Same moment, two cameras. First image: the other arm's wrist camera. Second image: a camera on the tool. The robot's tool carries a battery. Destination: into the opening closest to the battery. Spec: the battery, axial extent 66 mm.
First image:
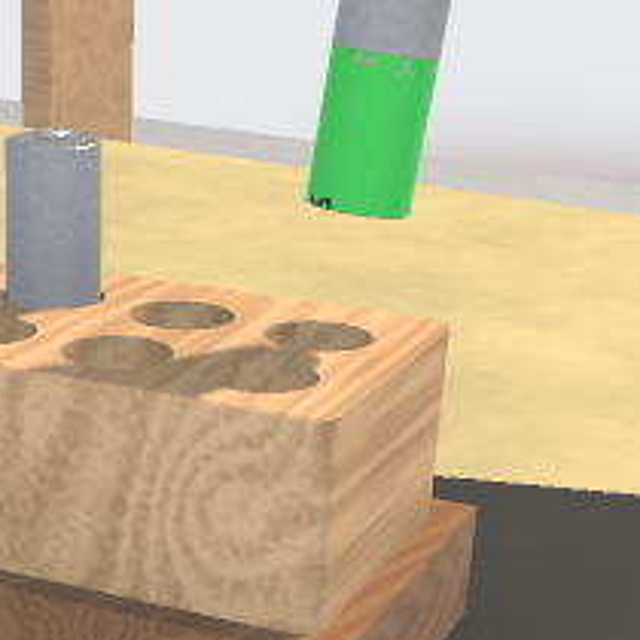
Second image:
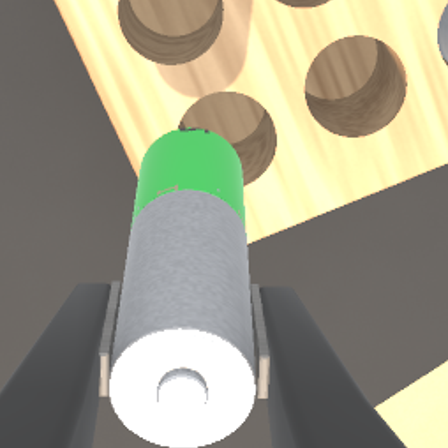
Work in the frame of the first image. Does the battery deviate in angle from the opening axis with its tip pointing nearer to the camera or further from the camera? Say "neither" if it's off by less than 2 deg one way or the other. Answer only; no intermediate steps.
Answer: Nearer

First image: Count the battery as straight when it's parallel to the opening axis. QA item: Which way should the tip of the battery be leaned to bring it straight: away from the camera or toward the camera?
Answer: The tip should be leaned 5° away from the camera.

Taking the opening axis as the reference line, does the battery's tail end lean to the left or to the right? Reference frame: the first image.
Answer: Right

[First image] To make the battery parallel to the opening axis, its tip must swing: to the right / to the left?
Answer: Right

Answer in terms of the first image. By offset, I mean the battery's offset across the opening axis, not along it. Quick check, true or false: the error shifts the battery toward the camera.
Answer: True

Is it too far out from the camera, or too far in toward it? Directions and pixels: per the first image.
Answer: Too far in toward the camera, 5 mm.

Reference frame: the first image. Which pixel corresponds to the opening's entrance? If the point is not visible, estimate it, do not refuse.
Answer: (318, 335)

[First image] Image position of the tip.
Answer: (357, 209)

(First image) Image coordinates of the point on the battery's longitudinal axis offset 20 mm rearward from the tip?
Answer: (379, 88)

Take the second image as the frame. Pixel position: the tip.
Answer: (191, 174)

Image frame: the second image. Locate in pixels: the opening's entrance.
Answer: (226, 141)

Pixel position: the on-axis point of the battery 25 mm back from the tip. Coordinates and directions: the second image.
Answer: (188, 240)

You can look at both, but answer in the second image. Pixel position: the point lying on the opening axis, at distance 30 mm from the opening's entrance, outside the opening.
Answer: (231, 185)

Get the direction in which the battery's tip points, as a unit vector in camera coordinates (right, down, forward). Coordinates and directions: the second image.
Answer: [0.00, -0.48, 0.88]

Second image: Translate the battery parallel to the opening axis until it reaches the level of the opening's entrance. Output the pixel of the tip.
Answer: (191, 140)

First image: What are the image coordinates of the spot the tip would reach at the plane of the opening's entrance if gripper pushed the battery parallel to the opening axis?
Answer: (346, 344)

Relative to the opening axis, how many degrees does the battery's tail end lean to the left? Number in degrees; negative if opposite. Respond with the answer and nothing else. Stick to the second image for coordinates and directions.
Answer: +1
